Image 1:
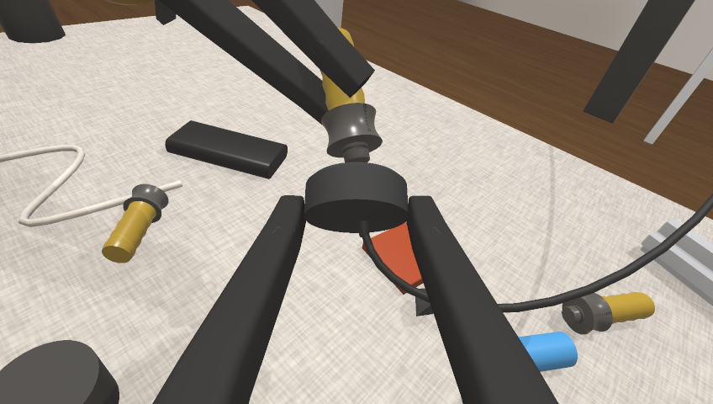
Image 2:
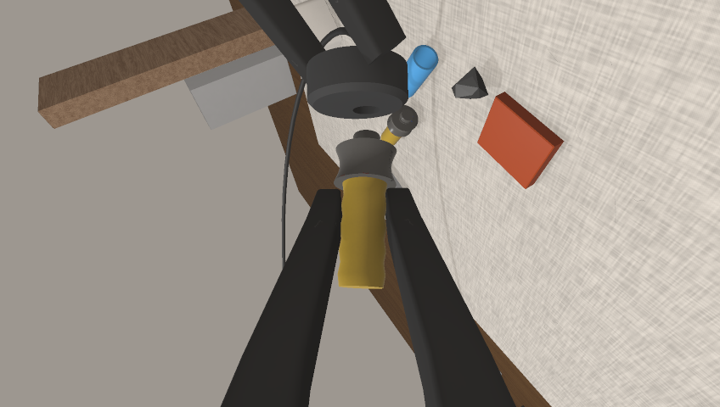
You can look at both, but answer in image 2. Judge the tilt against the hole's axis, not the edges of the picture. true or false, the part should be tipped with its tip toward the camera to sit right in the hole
true
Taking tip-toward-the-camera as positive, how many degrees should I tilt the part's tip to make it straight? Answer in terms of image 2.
13 degrees
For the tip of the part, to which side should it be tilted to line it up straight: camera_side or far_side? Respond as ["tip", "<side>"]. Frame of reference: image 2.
["tip", "camera_side"]
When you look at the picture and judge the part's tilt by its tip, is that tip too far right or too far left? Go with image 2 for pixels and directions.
The tip is too far right.
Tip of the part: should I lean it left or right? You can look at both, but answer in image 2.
Left.
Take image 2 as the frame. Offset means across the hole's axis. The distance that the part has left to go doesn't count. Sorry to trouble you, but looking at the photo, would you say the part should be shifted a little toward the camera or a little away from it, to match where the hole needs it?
away
